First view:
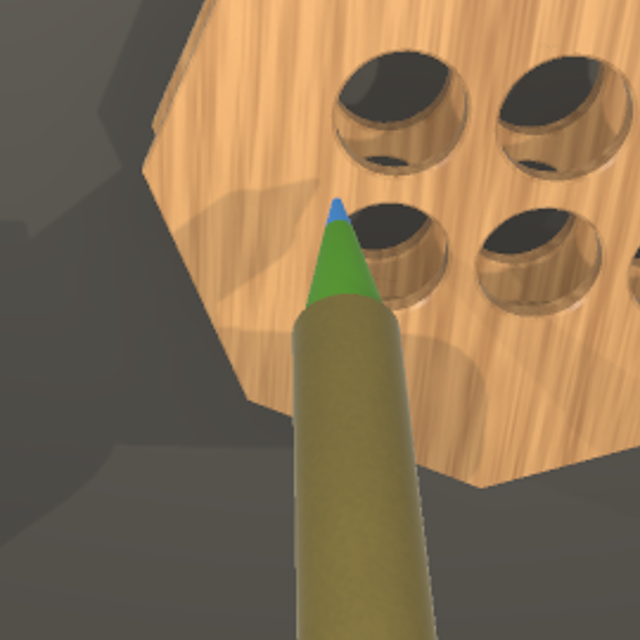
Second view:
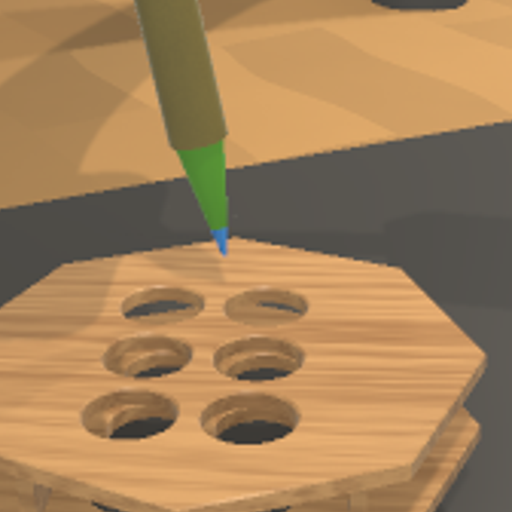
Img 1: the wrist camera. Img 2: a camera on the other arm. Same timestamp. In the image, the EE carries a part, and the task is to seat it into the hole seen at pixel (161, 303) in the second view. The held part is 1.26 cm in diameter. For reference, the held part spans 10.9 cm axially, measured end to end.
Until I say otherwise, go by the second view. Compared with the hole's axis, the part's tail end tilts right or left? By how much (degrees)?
Left, 10°
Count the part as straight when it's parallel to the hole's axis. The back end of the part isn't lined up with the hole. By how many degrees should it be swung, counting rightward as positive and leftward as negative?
+10°
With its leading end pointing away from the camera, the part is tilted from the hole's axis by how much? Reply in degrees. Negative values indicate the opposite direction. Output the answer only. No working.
-1
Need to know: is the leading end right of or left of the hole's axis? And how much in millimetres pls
Right, 13.9 mm
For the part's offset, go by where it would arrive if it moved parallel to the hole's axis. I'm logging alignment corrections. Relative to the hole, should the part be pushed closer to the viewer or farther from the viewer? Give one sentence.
It should be pushed closer to the viewer.
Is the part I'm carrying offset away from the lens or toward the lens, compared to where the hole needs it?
It's offset away from the lens.
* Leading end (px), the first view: (336, 201)
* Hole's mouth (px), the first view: (386, 260)
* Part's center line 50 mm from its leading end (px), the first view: (356, 488)
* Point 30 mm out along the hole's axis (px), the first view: (406, 377)
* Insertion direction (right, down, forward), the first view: [0.04, -0.52, 0.85]
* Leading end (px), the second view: (224, 254)
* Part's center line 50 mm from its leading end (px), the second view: (173, 30)
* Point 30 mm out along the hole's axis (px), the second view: (154, 170)
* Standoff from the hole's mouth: 7.7 mm
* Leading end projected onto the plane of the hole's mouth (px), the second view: (225, 287)
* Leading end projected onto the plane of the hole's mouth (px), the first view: (334, 177)
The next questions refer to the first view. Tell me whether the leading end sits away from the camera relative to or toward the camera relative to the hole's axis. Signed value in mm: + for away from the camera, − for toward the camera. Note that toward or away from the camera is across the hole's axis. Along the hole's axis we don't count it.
-14.3
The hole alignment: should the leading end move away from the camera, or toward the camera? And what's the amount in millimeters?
Away, 14.3 mm
